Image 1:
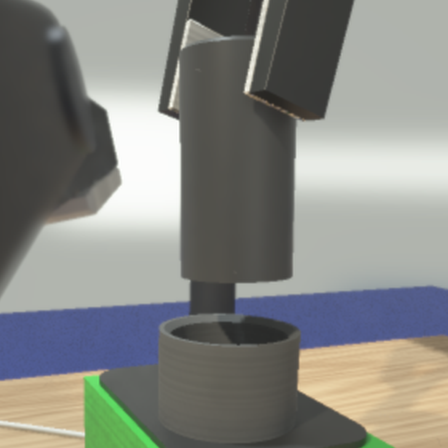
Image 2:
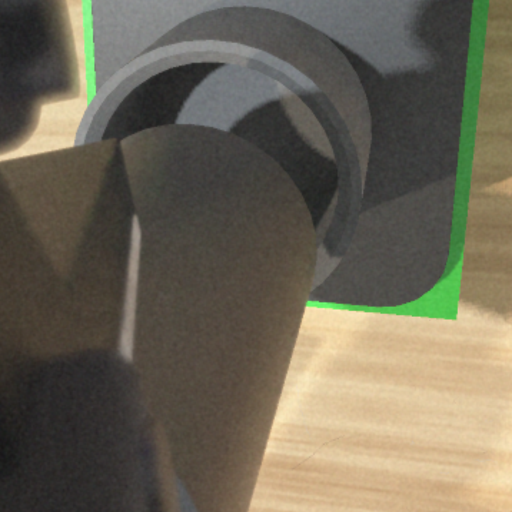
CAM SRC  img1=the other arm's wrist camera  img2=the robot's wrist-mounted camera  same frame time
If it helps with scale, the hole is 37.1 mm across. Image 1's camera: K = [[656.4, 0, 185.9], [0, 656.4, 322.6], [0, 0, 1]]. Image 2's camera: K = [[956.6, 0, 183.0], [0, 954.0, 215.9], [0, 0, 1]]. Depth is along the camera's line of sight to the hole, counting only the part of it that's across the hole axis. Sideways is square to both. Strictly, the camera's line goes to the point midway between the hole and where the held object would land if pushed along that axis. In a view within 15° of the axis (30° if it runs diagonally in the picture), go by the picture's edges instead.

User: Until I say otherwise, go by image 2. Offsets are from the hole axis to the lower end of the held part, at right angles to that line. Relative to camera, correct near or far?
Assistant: Near
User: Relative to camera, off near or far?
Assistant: Far
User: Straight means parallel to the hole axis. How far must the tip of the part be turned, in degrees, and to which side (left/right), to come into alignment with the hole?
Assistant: 2 degrees, left
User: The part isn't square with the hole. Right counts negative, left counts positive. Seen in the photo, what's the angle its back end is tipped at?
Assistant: 2°
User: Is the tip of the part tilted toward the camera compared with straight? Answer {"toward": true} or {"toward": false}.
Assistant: {"toward": false}
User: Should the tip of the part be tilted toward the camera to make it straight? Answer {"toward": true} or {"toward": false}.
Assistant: {"toward": true}
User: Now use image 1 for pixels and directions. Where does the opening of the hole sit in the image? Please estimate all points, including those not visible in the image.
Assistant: (229, 328)
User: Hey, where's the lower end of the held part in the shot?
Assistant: (236, 276)
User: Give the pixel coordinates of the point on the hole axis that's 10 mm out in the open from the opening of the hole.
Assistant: (230, 297)
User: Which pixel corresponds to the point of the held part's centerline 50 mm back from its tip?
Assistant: (237, 104)
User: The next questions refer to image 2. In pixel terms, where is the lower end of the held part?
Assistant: (189, 246)
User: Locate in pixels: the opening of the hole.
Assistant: (211, 187)
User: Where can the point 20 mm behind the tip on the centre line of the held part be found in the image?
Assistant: (150, 308)
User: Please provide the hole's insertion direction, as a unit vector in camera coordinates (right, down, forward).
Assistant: [0.22, -0.36, 0.90]
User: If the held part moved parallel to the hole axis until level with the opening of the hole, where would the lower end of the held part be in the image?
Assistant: (214, 202)
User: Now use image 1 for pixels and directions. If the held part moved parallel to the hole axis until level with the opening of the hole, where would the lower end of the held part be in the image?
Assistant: (234, 330)
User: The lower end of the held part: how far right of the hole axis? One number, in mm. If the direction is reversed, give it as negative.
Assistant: 1.5
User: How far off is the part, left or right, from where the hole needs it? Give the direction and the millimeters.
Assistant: 1.5 mm right
